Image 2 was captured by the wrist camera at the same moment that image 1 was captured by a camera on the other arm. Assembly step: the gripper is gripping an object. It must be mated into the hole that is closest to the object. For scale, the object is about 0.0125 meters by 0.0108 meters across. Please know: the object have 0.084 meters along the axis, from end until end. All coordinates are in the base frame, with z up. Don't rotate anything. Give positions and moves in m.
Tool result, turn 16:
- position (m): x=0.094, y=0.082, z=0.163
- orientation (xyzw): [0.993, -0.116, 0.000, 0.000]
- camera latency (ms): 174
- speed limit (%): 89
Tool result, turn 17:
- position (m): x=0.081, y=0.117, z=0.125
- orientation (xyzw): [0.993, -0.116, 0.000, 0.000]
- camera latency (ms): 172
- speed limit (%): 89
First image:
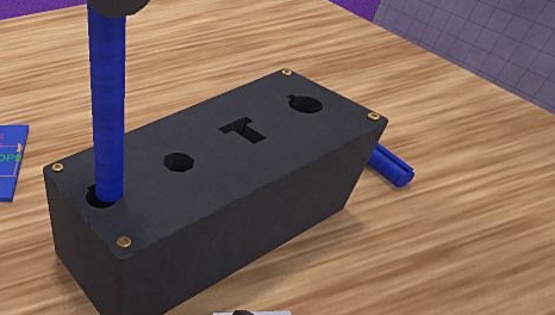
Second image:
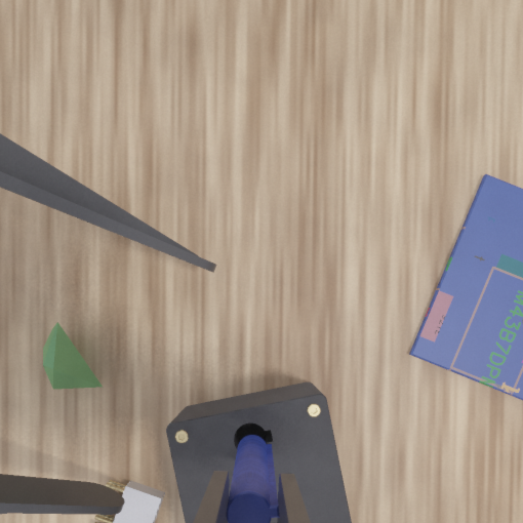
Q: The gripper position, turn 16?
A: x=0.094, y=0.082, z=0.163
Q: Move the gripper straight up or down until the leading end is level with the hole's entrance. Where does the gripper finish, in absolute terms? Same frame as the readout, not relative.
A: x=0.081, y=0.117, z=0.125
